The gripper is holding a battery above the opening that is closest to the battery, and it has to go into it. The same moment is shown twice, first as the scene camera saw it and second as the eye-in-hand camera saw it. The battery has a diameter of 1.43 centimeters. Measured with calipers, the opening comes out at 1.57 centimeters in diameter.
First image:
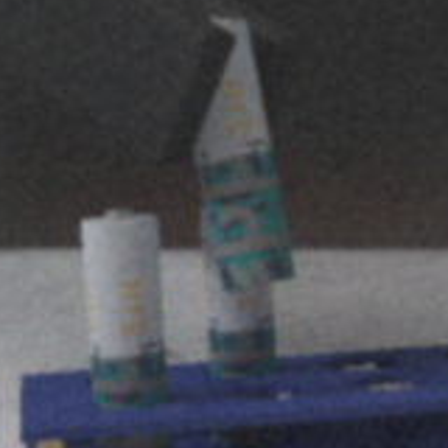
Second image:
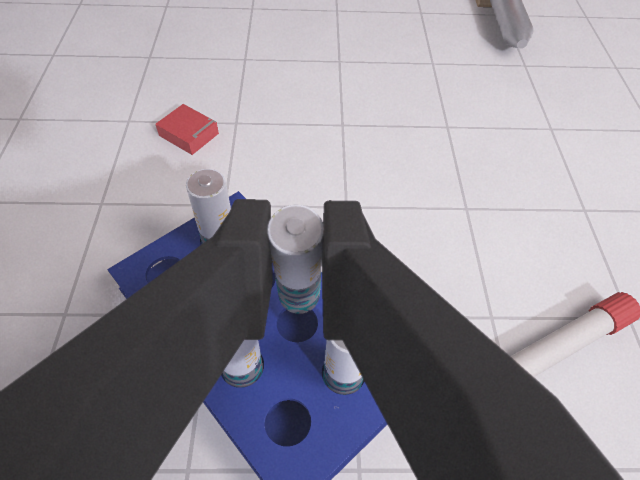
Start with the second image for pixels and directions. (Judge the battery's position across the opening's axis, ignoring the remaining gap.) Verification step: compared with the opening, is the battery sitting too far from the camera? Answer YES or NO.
YES
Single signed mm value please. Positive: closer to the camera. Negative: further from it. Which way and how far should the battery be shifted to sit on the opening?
0.9
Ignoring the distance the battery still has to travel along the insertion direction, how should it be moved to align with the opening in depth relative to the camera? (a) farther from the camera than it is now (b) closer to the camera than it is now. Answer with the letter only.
b
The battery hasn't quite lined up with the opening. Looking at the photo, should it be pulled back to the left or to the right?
It should be pulled back to the left.
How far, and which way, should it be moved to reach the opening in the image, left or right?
0.9 mm left
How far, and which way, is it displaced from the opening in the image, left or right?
0.9 mm right
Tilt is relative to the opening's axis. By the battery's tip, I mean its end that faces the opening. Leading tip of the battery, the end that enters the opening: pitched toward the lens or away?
Away
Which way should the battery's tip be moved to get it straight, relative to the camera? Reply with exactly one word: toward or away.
toward
